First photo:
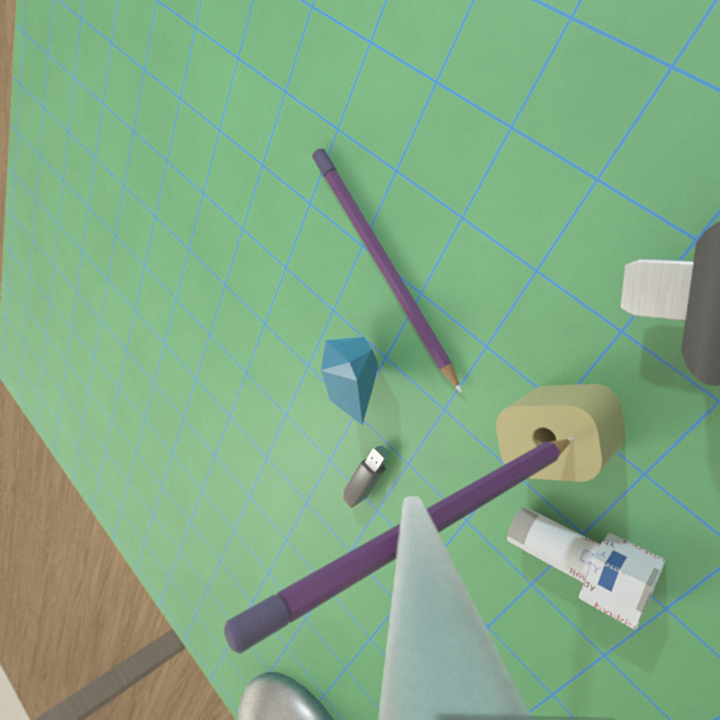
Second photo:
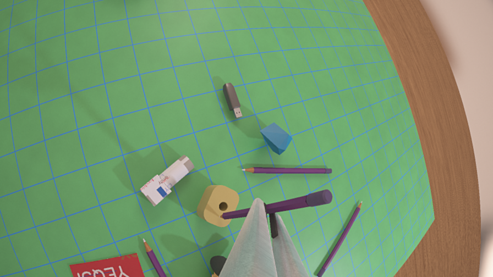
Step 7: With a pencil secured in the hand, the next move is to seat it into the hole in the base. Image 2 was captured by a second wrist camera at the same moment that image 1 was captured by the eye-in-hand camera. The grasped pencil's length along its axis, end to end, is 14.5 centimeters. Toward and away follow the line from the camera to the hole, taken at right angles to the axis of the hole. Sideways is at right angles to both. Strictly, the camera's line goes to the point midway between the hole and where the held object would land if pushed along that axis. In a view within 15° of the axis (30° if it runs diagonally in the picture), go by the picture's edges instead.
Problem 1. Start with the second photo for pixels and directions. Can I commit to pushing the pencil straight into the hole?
Not yet. Swing the pencil's back end 11 degrees toward the bottom of the picture, pivoting on its leading end. Move the pencil 11.3 mm toward the top of the picture. Then slide it straight in.
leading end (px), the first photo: (572, 438)
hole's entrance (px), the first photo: (544, 439)
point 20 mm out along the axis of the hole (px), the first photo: (523, 457)
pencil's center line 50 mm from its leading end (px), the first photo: (490, 486)
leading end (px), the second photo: (219, 216)
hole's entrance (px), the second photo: (223, 206)
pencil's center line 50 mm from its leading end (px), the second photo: (242, 213)
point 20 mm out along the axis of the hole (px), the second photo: (230, 208)
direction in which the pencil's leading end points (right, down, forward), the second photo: [-0.48, 0.34, 0.81]
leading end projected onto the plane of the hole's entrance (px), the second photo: (219, 216)
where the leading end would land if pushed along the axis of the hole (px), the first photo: (572, 438)

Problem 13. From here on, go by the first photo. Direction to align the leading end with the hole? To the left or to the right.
left

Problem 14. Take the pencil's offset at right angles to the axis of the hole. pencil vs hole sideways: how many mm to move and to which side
10.8 mm, left
